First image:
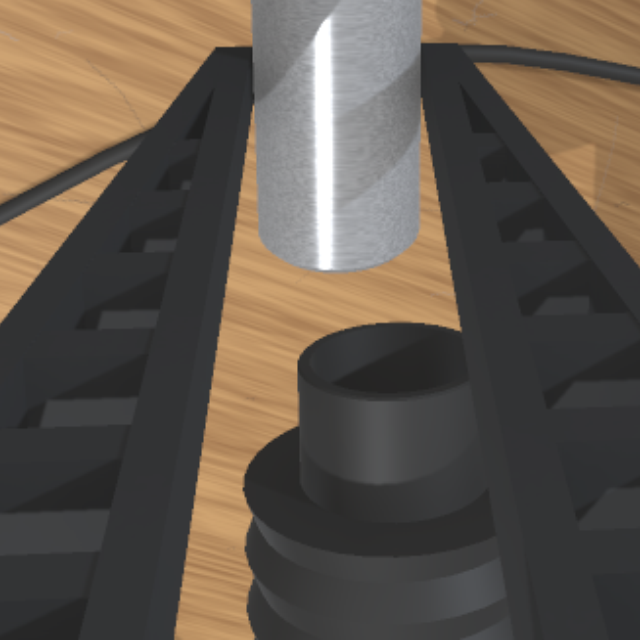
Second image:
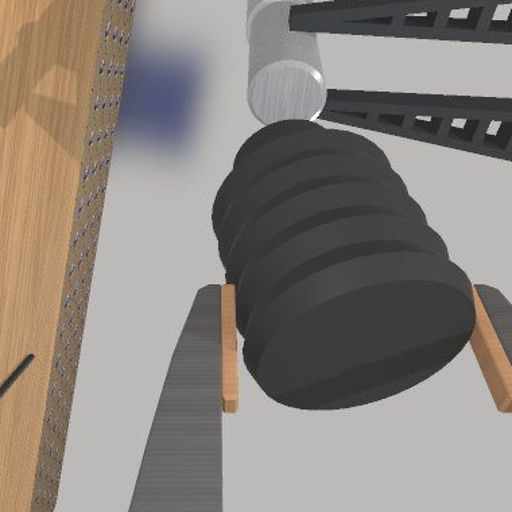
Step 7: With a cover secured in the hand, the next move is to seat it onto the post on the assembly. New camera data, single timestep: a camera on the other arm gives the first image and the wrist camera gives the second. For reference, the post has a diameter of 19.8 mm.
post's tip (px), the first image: (339, 234)
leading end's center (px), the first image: (393, 357)
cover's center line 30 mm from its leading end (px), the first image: (398, 582)
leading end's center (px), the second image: (284, 163)
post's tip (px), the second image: (286, 99)
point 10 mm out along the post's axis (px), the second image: (288, 120)
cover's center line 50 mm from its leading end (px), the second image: (364, 349)
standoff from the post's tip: 18.1 mm
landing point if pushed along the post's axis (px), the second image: (282, 122)
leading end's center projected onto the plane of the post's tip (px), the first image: (394, 231)
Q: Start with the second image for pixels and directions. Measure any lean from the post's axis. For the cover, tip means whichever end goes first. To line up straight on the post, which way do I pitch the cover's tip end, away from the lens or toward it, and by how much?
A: Away from the lens, 3°
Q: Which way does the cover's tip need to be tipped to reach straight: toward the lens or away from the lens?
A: Away from the lens, by 3°.
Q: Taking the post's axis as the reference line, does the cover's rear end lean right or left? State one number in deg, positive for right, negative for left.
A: 13
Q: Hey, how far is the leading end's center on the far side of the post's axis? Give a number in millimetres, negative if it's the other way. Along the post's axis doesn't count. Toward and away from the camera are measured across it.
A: 6.6
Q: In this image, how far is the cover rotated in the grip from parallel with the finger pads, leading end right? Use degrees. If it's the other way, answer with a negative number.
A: -9
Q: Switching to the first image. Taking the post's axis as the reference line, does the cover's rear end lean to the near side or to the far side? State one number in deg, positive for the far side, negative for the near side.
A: -13
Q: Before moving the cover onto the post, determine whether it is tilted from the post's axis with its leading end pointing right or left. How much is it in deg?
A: left, 1°
